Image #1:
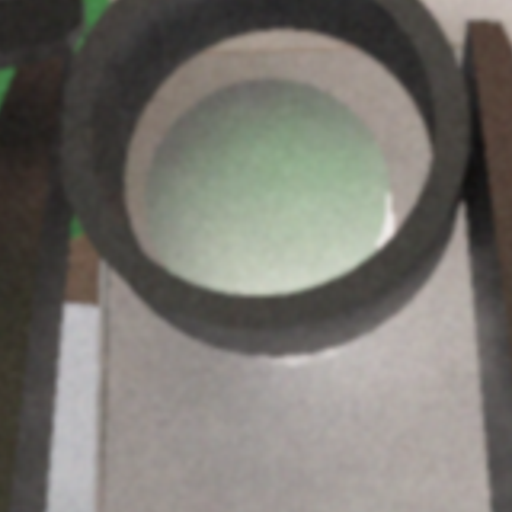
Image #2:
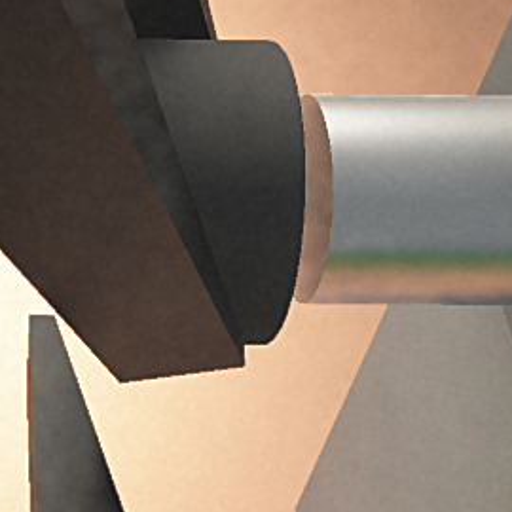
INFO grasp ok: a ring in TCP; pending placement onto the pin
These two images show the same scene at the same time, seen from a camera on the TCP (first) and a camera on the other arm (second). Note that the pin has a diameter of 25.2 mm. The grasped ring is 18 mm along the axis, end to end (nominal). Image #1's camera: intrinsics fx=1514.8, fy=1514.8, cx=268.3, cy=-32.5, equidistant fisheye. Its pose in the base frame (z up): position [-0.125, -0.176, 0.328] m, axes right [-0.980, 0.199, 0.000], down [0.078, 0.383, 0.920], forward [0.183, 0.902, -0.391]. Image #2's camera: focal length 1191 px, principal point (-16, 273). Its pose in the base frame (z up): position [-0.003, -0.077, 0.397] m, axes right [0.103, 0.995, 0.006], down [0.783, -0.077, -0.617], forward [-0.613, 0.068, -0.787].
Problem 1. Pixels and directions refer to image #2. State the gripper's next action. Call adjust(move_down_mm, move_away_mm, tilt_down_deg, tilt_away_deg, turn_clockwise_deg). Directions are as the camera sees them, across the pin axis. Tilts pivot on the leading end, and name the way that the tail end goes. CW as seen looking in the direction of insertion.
adjust(0.6, -1.7, 0, 0, 0)
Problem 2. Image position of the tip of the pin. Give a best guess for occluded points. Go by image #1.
(266, 194)
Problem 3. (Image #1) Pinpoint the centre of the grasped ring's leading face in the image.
(278, 175)
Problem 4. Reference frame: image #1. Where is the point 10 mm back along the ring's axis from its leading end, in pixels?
(268, 147)
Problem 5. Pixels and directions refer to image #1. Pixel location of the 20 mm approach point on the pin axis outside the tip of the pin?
(245, 139)
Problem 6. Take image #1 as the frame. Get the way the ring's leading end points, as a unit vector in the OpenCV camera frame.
[0.09, 0.39, 0.92]
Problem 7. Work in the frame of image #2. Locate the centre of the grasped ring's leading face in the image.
(265, 194)
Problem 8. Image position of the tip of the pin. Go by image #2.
(302, 199)
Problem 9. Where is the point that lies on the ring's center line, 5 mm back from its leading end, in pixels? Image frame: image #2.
(224, 194)
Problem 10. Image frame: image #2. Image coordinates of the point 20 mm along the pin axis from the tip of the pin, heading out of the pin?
(137, 198)
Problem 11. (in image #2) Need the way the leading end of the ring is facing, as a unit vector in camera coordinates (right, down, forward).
[1.00, 0.01, 0.00]
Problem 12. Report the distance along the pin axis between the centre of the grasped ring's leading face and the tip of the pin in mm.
4.1 mm
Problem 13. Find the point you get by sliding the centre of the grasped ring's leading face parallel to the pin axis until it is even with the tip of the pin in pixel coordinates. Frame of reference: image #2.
(299, 194)
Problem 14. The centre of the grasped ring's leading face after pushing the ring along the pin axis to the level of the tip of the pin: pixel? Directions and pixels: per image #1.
(281, 185)
